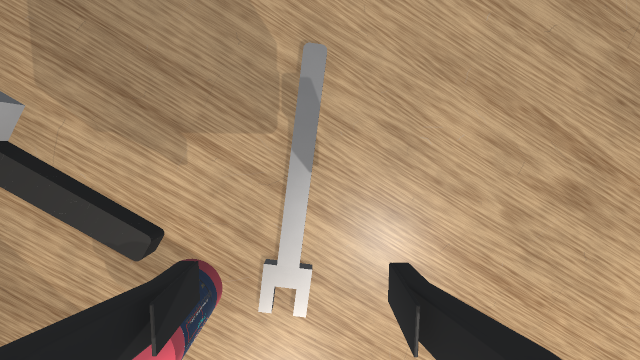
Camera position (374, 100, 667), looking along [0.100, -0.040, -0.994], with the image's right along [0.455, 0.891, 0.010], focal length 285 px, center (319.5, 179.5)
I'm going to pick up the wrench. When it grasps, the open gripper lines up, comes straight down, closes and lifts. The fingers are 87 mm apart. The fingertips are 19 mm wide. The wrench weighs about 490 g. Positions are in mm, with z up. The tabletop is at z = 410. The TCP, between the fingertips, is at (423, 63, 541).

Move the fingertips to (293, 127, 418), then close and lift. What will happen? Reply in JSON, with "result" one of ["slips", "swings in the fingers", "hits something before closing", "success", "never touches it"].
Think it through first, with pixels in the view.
Open fingertips: (250, 47) and (354, 49)
Their height above the table: 8 mm
Way in: clear.
The fingers overlap it by 4 mm from their tips.
Width at the pads: 19 mm
Once gripped, the pads press on it head-on.
Weight: about 490 g
Center of mass: (297, 197), 125 mm horizontally from the middle of where it's gripped
That's more twist than the pads can resist.
Answer: {"result": "swings in the fingers"}

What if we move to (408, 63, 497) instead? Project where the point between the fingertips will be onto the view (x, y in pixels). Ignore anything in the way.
(289, 228)

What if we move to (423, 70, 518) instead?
(308, 256)

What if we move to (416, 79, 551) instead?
(319, 261)
